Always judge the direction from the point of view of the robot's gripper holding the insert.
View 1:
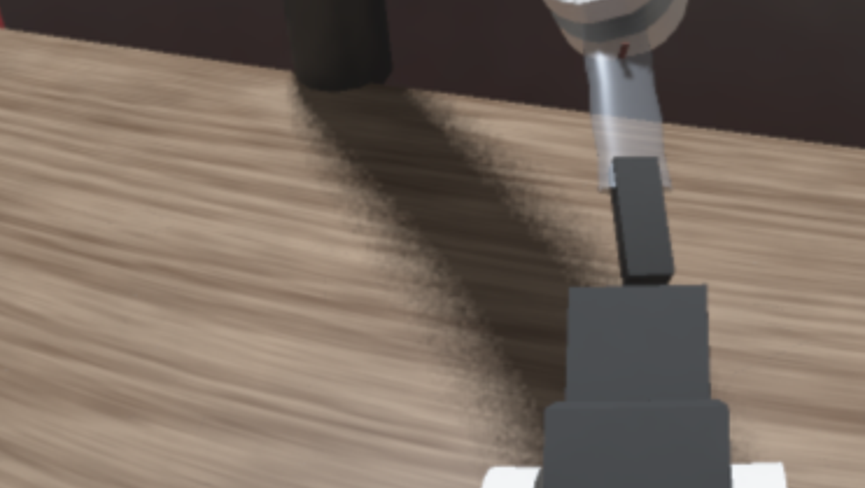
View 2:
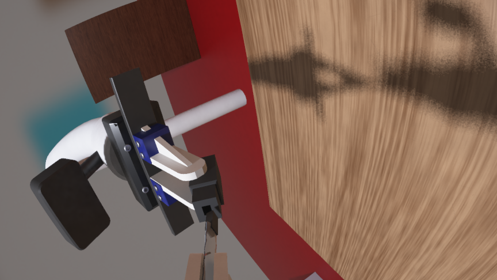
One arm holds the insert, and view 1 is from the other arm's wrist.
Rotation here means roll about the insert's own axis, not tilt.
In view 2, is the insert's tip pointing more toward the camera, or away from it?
away
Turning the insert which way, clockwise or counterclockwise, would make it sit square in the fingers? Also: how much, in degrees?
clockwise, 26.9°
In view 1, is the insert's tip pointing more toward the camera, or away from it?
toward
